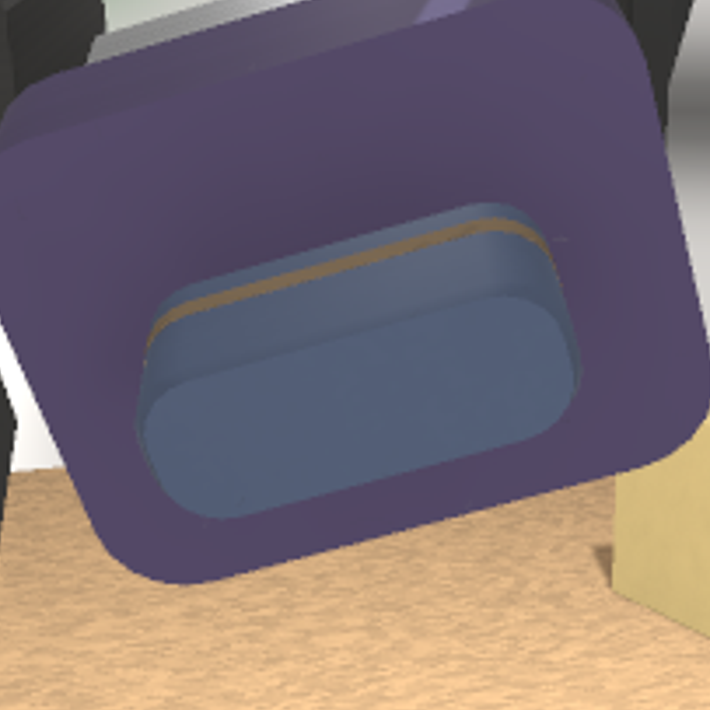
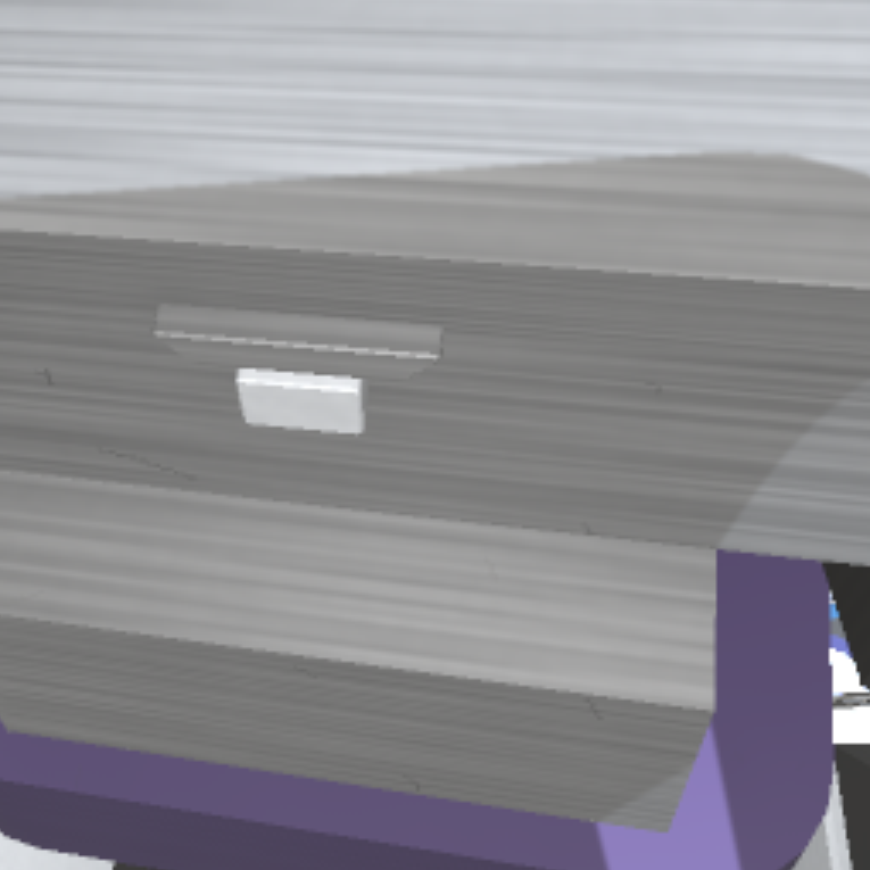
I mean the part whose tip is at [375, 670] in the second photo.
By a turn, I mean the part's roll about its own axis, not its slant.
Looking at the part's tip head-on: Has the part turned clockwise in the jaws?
No

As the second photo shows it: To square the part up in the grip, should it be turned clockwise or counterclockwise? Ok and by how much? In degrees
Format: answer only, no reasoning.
13° counterclockwise
